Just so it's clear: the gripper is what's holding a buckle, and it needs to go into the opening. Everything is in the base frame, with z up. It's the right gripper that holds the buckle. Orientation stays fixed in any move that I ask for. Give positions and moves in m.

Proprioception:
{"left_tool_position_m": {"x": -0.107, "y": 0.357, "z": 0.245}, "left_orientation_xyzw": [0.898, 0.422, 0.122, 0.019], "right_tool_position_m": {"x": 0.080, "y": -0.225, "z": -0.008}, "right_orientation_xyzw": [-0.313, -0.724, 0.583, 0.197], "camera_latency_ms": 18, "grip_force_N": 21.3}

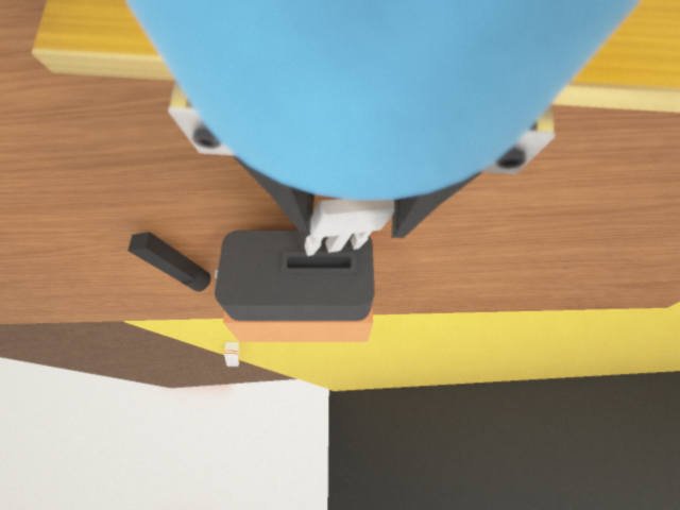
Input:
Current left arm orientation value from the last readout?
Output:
[0.898, 0.422, 0.122, 0.019]
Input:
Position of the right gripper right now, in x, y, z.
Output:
{"x": 0.080, "y": -0.225, "z": -0.008}
